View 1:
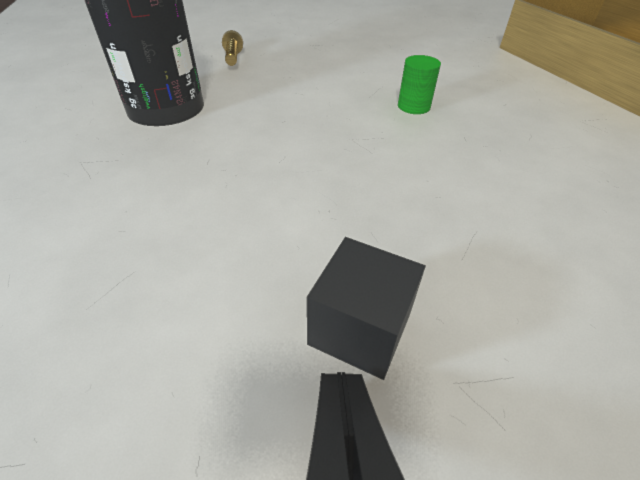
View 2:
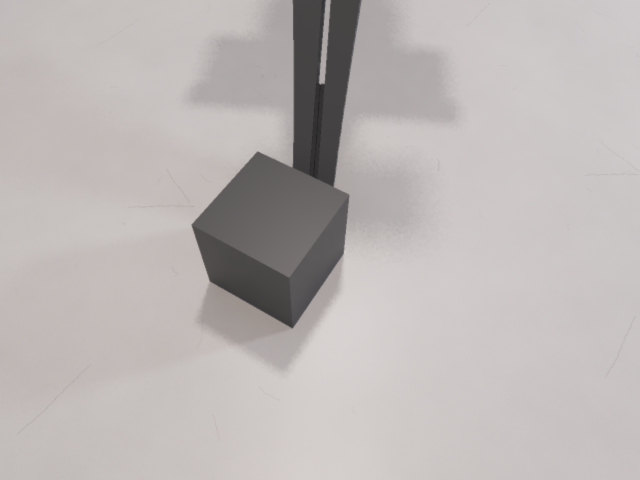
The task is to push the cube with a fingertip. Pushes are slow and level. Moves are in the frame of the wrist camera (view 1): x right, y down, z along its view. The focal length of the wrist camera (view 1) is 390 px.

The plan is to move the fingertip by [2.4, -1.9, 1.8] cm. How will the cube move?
It slides, and turns counterclockwise by about 40° (seen from above).

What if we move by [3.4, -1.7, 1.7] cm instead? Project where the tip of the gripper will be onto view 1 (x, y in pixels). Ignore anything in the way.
[411, 340]

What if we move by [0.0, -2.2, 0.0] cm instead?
[340, 338]

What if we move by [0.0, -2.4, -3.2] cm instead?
[345, 359]
